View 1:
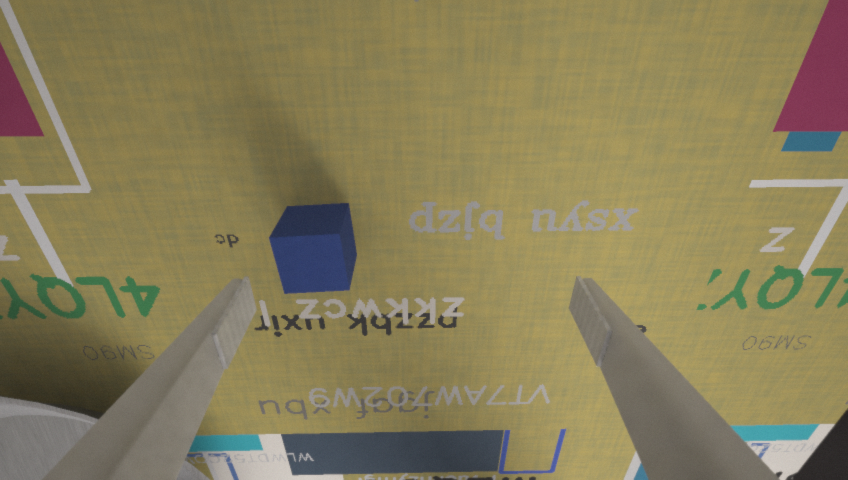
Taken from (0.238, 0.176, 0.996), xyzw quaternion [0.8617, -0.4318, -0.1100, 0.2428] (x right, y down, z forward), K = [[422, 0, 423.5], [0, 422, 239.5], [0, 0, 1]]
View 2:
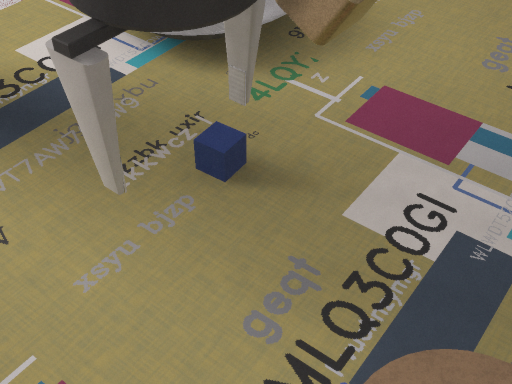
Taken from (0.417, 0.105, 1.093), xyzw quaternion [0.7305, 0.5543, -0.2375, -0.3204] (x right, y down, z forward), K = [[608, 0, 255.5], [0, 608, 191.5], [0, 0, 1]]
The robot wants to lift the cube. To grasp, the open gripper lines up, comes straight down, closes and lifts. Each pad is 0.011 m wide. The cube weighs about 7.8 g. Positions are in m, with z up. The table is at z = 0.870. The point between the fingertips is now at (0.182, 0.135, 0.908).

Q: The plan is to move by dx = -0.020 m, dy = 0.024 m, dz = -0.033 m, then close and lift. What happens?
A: It's held firmly, and lifts cleanly.

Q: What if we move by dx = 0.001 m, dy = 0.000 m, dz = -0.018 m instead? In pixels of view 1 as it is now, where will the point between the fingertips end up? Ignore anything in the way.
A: (416, 252)

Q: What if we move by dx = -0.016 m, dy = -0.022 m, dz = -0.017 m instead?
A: (437, 323)
